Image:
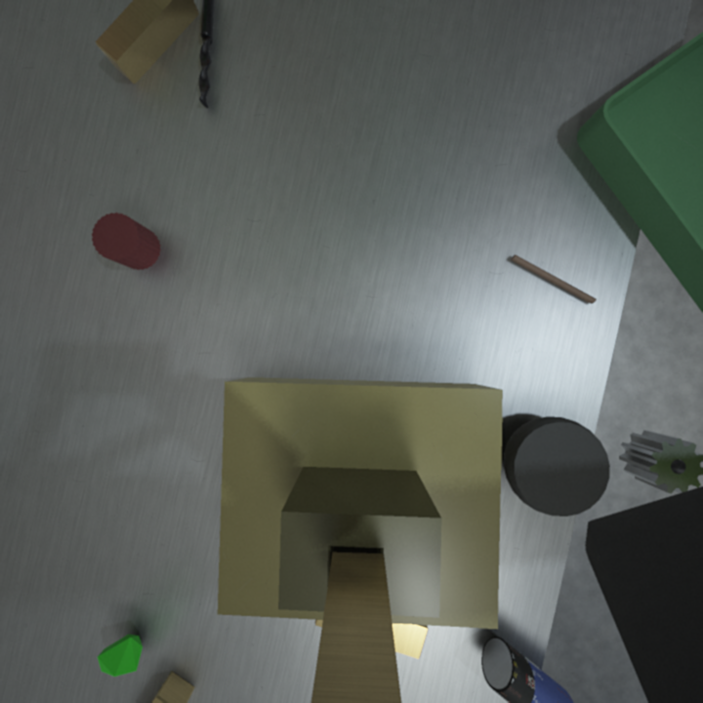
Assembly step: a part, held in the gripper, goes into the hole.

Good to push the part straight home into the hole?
No. Move the part 1.2 mm left and 0.8 mm to the near side. Then guide it straight in.

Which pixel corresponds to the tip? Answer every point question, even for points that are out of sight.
(358, 569)

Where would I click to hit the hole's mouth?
(355, 567)

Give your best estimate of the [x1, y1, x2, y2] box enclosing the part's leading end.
[334, 552, 381, 587]

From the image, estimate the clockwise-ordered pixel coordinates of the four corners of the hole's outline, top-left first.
(330, 547), (381, 549), (380, 587), (329, 584)

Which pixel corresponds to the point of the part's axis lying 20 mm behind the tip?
(357, 619)

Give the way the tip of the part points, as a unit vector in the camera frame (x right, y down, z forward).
[0.04, 0.01, 1.00]

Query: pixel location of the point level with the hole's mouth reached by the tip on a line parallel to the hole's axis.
(358, 569)
